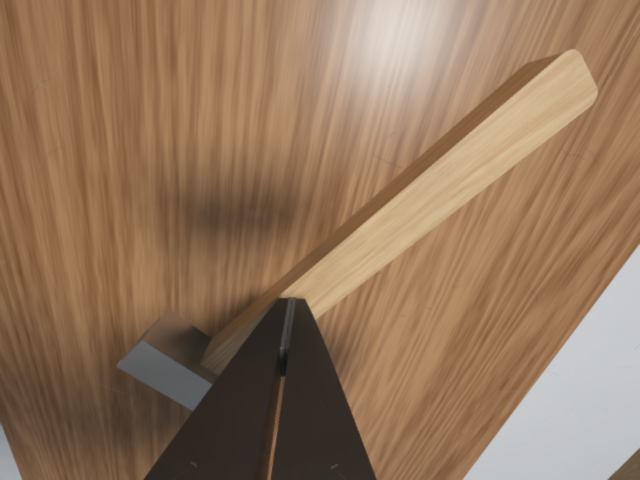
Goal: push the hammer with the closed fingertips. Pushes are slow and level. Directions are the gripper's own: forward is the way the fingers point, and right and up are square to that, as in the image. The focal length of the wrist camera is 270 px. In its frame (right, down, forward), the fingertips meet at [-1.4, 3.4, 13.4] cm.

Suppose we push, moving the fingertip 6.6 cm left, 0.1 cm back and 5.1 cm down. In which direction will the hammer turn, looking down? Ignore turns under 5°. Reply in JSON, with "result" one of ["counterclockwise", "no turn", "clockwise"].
{"result": "counterclockwise"}

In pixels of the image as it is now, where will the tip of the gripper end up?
[175, 379]

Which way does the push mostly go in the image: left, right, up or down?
left

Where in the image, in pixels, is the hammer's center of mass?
[218, 360]

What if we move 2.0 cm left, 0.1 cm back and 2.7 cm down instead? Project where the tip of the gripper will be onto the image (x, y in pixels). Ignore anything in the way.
[254, 350]

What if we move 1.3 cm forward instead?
[294, 294]
